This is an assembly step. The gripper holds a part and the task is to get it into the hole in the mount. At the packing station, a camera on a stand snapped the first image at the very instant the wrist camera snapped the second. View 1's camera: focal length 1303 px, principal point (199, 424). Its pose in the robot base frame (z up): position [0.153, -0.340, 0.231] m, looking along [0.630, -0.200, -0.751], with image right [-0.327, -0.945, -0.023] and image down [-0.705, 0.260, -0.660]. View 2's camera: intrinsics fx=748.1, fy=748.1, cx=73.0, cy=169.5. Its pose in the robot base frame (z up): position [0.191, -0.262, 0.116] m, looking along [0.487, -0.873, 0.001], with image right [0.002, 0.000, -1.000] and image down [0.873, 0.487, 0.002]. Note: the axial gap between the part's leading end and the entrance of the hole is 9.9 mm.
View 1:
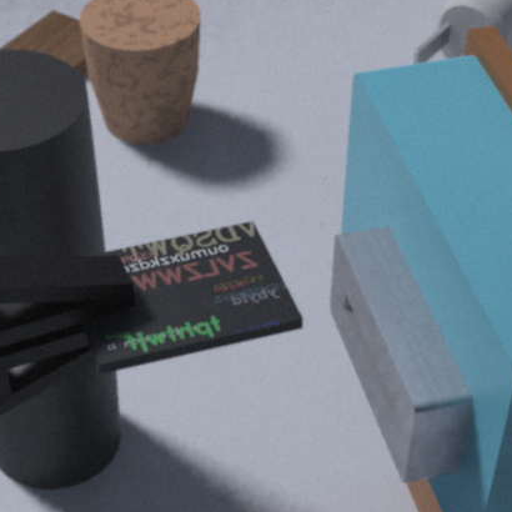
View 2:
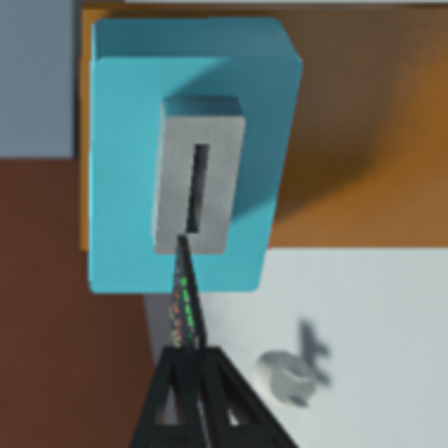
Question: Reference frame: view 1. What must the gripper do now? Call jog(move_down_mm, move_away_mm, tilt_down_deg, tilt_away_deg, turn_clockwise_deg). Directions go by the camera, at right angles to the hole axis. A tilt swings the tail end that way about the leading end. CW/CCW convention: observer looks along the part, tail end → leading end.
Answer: jog(15.0, -9.1, -3, 3, 0)
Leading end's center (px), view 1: (277, 272)
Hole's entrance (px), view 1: (368, 355)
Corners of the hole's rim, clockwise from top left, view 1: (345, 292), (395, 407), (393, 421), (343, 307)
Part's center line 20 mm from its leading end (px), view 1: (155, 299)
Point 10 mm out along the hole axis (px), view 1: (305, 366)
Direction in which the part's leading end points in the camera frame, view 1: [0.96, -0.23, 0.18]
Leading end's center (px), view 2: (178, 276)
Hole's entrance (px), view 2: (197, 190)
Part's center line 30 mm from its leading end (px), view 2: (195, 375)
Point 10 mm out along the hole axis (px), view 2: (203, 218)
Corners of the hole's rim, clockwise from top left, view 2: (195, 143), (210, 143), (198, 232), (185, 232)
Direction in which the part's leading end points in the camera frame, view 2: [0.01, -0.52, 0.85]
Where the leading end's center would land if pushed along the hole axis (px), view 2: (173, 247)
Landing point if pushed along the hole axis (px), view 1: (337, 262)
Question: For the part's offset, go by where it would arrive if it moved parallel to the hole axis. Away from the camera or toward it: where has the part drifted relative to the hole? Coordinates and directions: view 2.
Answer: Away from it
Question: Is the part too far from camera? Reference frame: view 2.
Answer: Yes
